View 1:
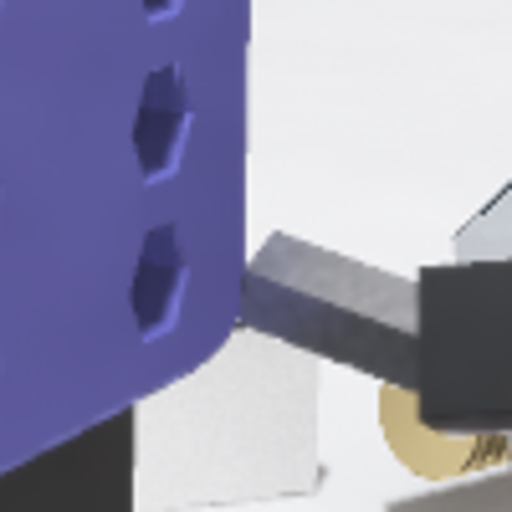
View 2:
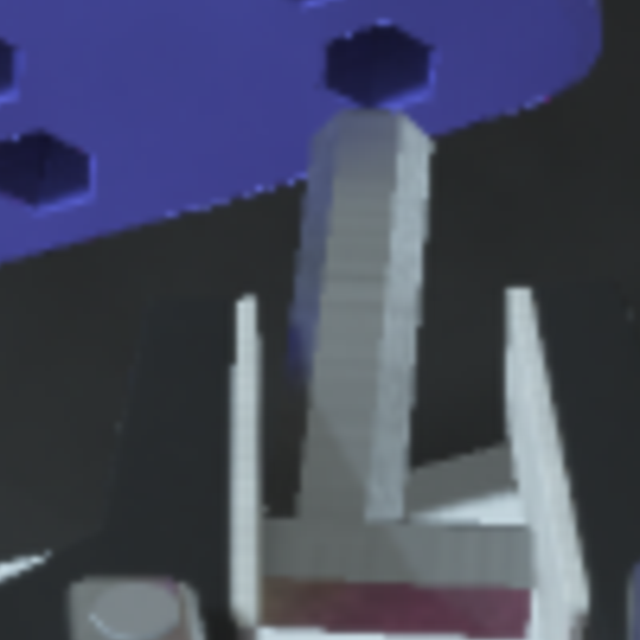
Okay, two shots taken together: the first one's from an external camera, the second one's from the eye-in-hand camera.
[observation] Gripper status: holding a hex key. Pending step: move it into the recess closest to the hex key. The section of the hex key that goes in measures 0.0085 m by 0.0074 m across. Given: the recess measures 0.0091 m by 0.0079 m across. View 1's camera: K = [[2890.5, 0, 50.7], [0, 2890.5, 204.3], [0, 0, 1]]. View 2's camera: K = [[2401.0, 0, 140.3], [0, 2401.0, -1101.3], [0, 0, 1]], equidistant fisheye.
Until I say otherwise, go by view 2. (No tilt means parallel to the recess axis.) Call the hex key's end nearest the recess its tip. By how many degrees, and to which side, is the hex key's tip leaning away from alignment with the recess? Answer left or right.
3 degrees, right
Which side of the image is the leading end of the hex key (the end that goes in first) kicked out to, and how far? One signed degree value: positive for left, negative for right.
-3°
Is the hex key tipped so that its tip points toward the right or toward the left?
Its tip points toward the right.
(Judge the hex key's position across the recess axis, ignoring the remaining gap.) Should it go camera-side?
No.
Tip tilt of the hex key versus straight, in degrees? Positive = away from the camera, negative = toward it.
-12°
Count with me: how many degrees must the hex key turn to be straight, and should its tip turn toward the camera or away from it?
12 degrees, away from the camera.
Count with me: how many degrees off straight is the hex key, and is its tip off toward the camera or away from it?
12 degrees, toward the camera.
